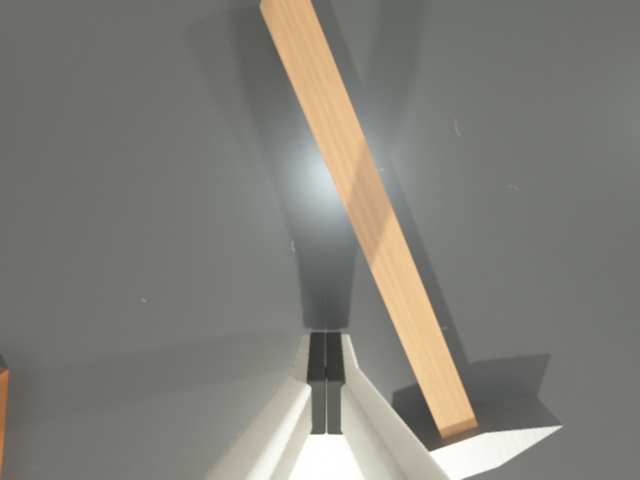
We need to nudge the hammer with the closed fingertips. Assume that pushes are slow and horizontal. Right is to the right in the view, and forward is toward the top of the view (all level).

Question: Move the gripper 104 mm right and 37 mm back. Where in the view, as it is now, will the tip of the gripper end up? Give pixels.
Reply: (539, 424)

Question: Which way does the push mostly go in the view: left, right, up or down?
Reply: right

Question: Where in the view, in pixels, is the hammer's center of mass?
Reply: (447, 414)

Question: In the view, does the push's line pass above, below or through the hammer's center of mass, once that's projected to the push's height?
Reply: Above it

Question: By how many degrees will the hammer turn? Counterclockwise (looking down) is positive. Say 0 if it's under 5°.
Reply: -78
